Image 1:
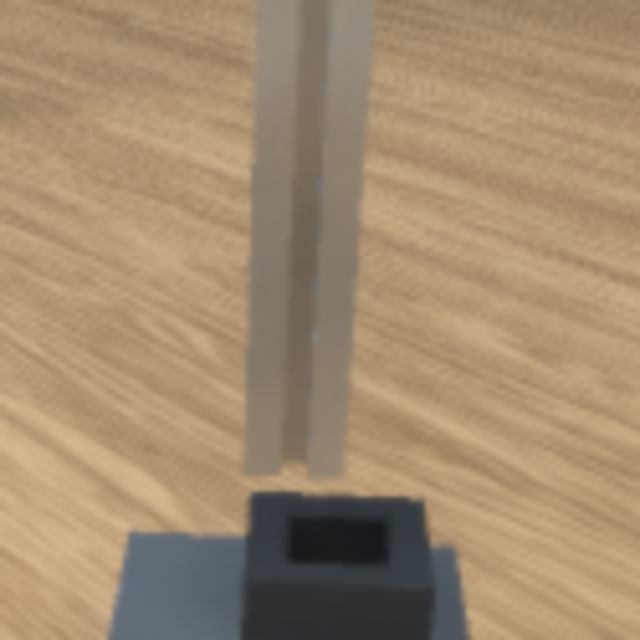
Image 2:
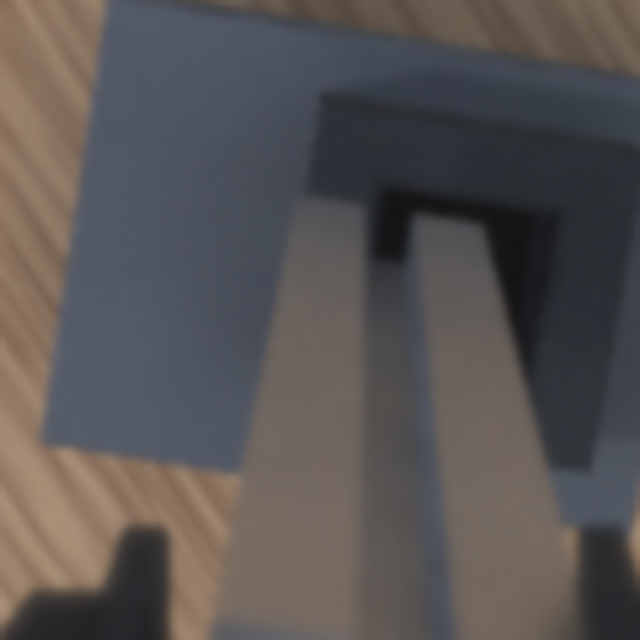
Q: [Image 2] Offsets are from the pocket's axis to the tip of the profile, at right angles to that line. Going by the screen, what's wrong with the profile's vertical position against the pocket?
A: It's high

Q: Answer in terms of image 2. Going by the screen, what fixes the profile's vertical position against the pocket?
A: Bring it lower

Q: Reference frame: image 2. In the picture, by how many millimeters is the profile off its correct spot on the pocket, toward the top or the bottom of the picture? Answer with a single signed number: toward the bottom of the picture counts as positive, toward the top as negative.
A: -1 mm

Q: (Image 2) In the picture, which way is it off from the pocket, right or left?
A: left

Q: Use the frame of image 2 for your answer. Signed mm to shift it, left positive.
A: -8 mm

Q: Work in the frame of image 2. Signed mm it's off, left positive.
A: 8 mm

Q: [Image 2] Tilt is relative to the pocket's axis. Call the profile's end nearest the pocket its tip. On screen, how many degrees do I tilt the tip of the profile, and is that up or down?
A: 3°, down

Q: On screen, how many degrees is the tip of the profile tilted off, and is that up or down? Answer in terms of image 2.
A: 3°, up
